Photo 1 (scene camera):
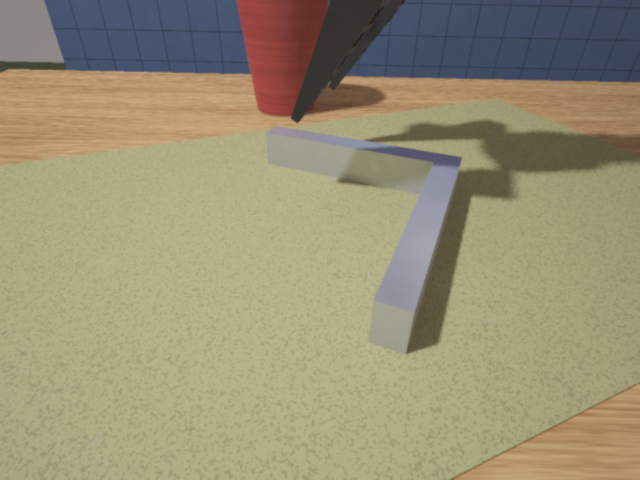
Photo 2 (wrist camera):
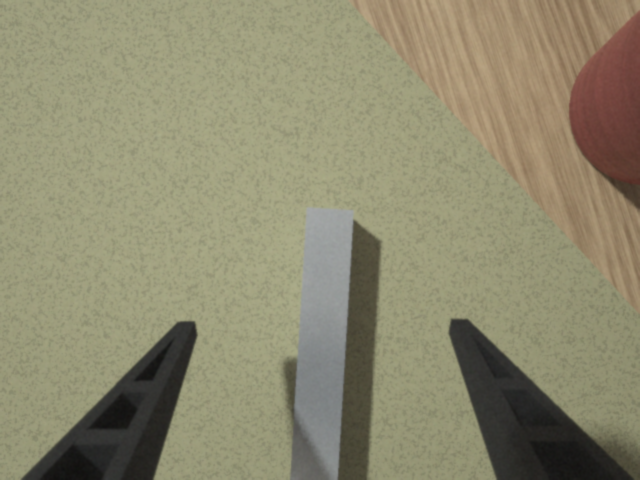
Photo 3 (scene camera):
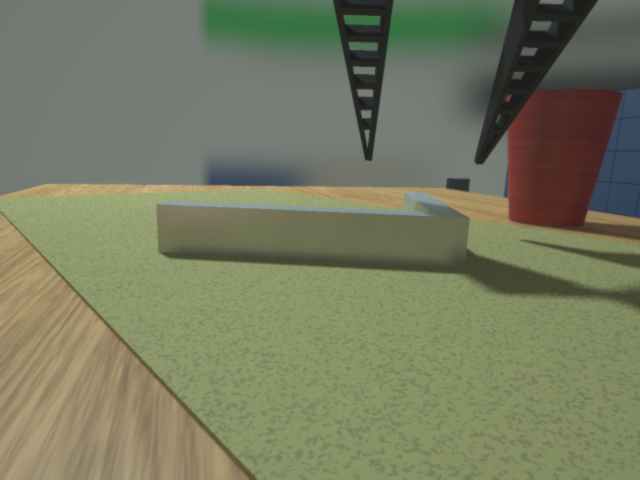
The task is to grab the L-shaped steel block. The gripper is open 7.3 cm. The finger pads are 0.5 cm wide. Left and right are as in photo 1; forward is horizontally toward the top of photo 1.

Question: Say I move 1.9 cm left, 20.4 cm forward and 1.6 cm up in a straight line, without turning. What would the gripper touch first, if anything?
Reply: The cup
